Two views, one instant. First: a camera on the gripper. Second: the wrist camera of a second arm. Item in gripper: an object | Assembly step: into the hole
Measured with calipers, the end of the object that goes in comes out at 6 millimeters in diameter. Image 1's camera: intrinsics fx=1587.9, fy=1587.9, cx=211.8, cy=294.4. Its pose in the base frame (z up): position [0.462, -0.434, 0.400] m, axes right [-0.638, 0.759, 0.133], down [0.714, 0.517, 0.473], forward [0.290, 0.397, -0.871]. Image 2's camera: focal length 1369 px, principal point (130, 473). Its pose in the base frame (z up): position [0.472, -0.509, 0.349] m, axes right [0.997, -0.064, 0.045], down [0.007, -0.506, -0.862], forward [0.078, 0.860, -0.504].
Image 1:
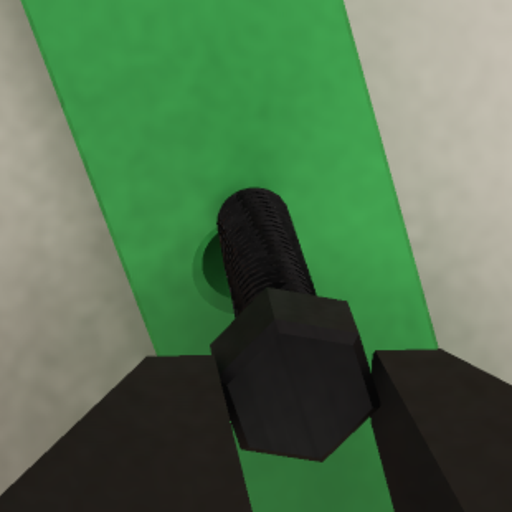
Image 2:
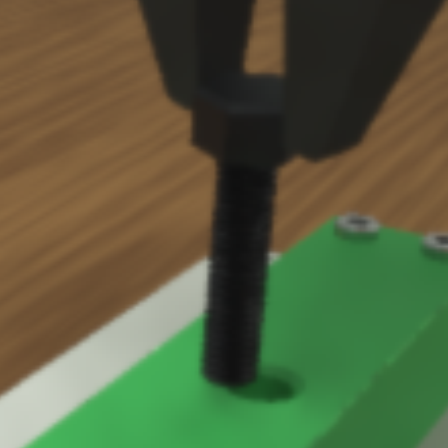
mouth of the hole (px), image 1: (246, 266)
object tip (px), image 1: (252, 220)
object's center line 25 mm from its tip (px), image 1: (291, 363)
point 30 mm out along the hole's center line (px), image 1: (316, 474)
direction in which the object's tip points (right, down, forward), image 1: [-0.08, -0.41, 0.91]
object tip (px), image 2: (229, 374)
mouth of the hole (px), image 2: (262, 382)
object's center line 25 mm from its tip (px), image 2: (249, 138)
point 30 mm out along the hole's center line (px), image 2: (292, 95)
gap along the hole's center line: 3 mm
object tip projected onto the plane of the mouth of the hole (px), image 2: (227, 397)
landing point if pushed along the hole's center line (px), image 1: (247, 206)
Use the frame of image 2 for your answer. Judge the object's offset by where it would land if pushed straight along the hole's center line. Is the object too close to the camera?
Yes.
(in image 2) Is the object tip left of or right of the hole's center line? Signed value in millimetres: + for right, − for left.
-3
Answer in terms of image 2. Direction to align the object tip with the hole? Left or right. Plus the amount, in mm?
right, 3 mm
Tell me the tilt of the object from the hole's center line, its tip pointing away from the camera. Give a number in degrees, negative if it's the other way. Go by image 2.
5.2
